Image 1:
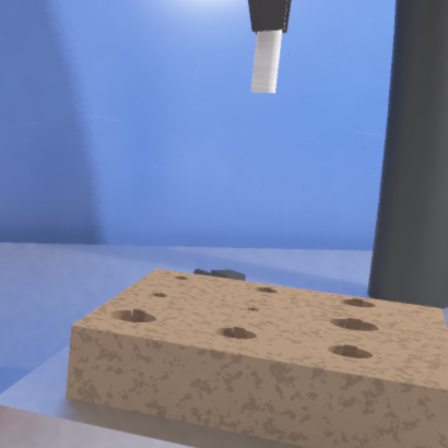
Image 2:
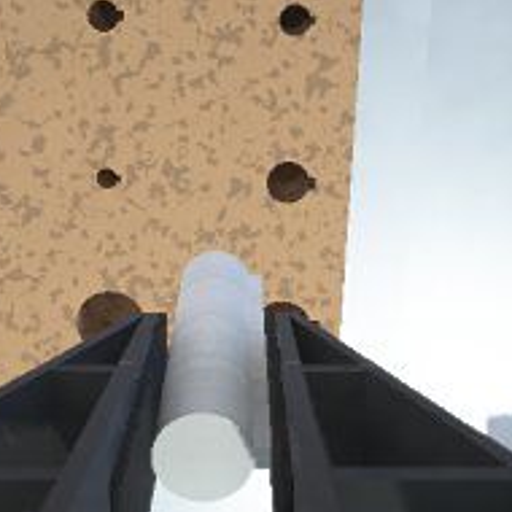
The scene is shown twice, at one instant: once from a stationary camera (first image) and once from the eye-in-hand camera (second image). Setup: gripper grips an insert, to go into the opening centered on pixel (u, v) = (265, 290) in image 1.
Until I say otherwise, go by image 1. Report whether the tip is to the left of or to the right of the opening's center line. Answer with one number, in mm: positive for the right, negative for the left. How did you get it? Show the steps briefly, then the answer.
Tip at (262, 92), opening at (265, 290)
Gap along the axis ≈ 84.5 mm
Pushed straight in, it lands at (240, 293)
Its miss has a component of 24.4 px to the left
Scale that way ≈ 2.44 px/mm
Offset = 24.4 / 2.44 = 10.0 mm
So: -10.0
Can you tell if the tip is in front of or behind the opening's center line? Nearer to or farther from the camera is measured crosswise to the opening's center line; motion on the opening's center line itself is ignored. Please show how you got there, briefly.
Image 1: tip at (262, 92), opening at (265, 290)
Image 2: tip at (215, 283), opening at (288, 182)
Let g be the gap along the axis, d the offset away from image 1's camera, and s the offset to the right in image 1
s ≈ -10.0 mm
In image 1 it looks 80.2 mm out along the axis: 0.98 g + 0.19 d = 80.2
In image 2 it looks -12.5 mm across the axis (right is positive): 0.99 d - 0.11 s = -12.5
Solving: g = 84.5 mm, d = -13.7 mm
So: in front
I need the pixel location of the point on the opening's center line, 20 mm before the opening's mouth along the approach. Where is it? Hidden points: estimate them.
(270, 245)
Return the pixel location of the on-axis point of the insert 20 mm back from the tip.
(268, 42)
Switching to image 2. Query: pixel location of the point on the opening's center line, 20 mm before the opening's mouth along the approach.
(292, 208)
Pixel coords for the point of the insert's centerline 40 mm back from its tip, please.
(204, 437)
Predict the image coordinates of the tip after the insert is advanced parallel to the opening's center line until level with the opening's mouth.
(225, 145)
